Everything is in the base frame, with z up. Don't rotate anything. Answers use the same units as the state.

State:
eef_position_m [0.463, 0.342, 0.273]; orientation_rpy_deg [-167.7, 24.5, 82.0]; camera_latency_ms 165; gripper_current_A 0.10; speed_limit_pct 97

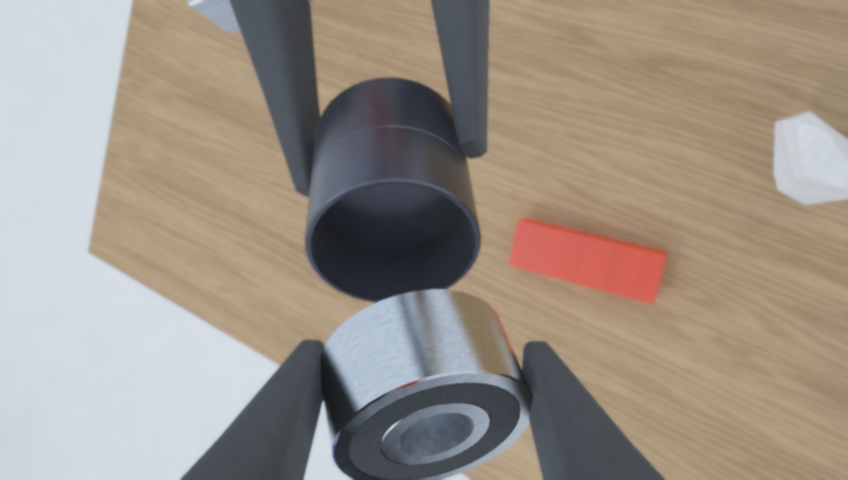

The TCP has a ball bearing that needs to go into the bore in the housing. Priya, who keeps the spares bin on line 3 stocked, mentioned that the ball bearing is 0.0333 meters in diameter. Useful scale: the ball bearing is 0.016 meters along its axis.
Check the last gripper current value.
0.10 A

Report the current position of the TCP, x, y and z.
[0.463, 0.342, 0.273]

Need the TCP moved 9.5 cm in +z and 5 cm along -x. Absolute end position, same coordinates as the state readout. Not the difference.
[0.413, 0.342, 0.368]
